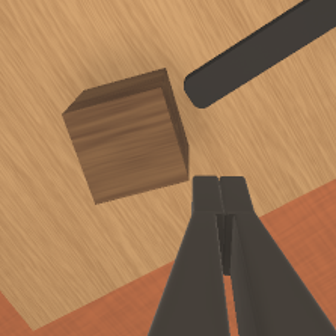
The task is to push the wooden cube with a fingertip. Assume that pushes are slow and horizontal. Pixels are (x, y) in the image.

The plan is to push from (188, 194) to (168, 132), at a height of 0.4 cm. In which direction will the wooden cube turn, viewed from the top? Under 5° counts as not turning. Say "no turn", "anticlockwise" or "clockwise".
anticlockwise
